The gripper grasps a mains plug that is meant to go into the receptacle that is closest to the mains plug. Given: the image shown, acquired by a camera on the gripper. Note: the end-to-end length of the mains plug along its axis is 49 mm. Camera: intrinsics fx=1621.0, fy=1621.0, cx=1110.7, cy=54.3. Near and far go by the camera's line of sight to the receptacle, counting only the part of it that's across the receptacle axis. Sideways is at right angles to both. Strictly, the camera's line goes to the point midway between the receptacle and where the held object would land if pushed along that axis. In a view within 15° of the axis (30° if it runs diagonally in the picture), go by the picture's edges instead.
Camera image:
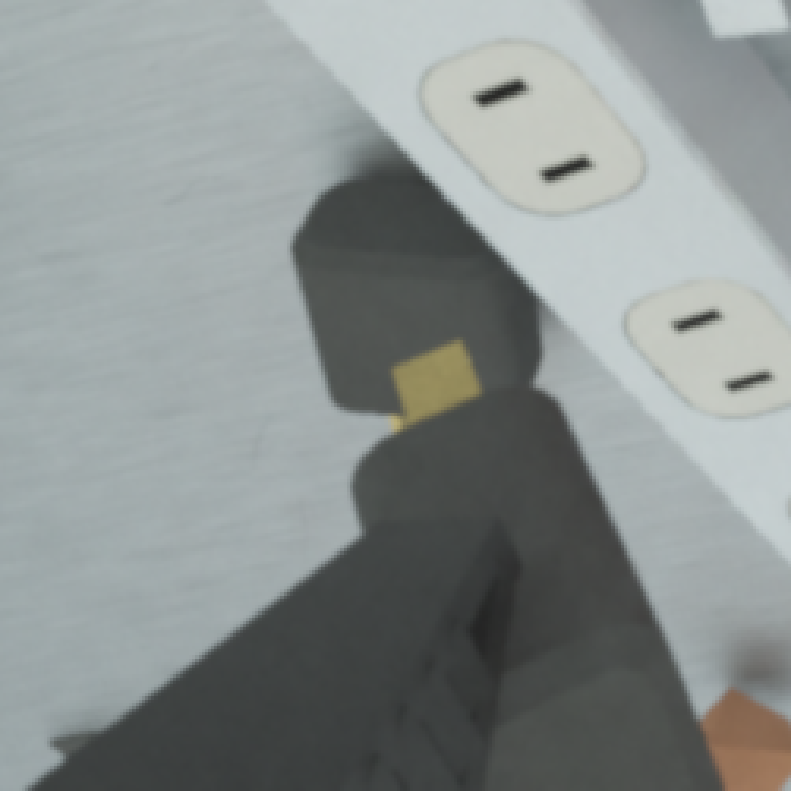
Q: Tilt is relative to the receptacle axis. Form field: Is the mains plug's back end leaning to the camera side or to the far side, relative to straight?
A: The back end leans 22° to the camera side.
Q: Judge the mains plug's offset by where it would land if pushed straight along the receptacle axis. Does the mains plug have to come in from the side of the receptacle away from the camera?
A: No
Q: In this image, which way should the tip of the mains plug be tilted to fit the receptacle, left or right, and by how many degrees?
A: Right, 24 degrees
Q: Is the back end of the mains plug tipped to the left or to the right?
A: right
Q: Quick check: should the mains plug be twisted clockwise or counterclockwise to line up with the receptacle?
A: counterclockwise
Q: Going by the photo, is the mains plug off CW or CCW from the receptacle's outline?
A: It's off 20° CW.
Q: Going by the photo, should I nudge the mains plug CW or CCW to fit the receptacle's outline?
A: Nudge it 20° CCW.
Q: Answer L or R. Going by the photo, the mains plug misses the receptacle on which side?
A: R
